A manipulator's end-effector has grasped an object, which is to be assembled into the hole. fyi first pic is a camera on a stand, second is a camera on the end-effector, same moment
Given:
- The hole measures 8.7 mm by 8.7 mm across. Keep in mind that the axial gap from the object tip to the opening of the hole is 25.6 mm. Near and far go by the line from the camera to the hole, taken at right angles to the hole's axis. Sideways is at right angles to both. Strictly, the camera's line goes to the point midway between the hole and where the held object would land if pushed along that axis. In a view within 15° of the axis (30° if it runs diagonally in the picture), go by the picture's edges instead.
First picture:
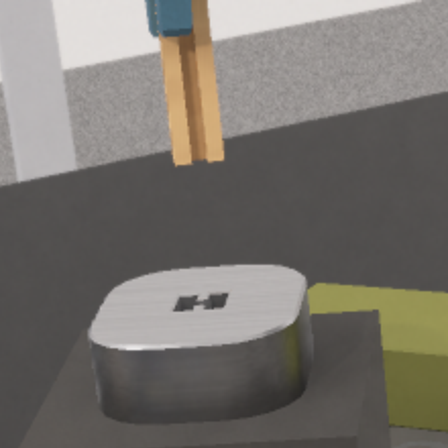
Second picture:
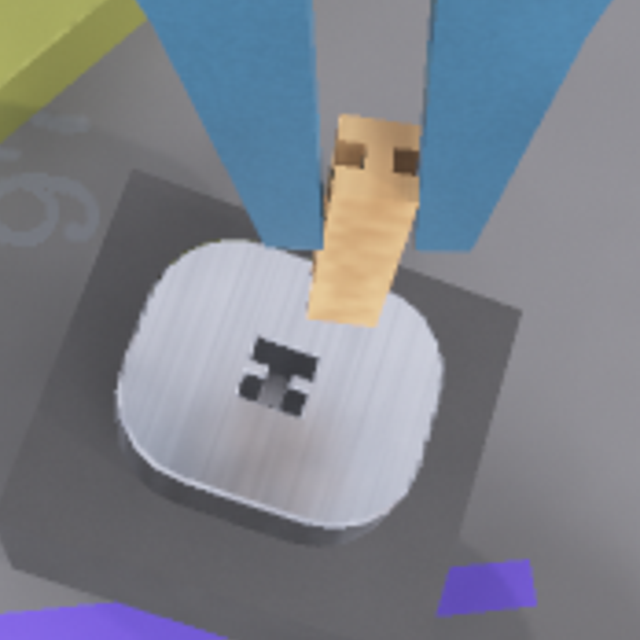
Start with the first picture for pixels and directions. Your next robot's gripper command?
Tilt the object's back end 3.7 degrees to the near side, pivoting on its tip. Twist it 12.0 degrees clockwise, as seen from its back end. Move the object 2.6 mm left and 4.1 mm to the far side. Then push it straight in.
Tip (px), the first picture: (198, 158)
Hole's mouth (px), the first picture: (200, 301)
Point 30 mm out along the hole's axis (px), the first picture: (178, 128)
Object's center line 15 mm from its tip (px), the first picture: (188, 66)
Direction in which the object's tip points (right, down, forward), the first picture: [0.09, 0.93, 0.36]
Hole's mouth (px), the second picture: (279, 375)
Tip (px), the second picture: (344, 291)
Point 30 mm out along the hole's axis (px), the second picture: (311, 290)
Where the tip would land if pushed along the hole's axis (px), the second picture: (312, 362)
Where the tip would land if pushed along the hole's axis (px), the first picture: (216, 306)
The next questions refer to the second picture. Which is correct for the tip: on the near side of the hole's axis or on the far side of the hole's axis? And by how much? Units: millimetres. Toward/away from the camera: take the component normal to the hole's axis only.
Far side, 3.5 mm
